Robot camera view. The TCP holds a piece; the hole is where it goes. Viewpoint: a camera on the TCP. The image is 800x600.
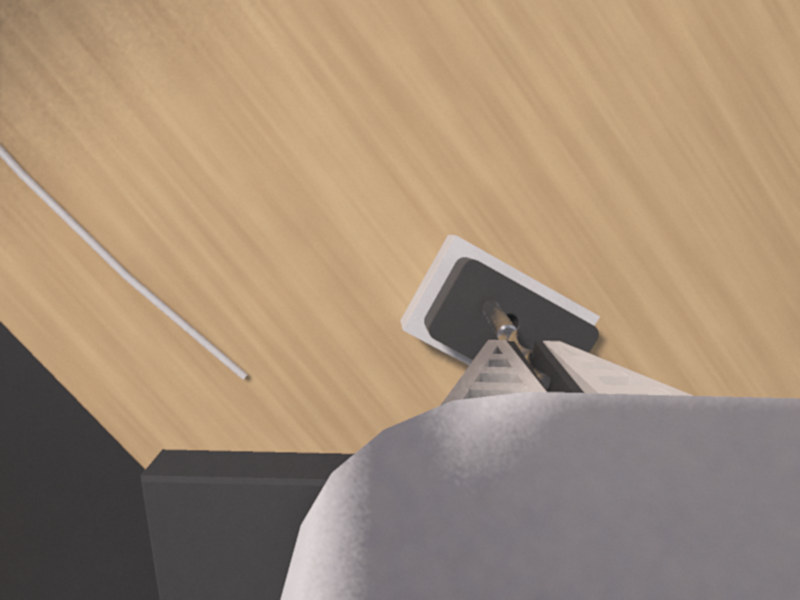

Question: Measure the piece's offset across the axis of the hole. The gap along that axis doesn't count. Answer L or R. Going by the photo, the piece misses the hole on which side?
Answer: L

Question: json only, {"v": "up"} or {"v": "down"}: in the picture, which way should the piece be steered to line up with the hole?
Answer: {"v": "down"}

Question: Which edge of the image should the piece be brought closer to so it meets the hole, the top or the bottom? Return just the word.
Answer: bottom

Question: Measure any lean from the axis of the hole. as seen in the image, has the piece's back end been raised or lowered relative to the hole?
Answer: it's been lowered.

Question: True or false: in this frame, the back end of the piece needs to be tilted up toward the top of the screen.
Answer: True

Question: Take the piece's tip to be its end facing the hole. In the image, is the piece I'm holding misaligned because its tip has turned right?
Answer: Yes
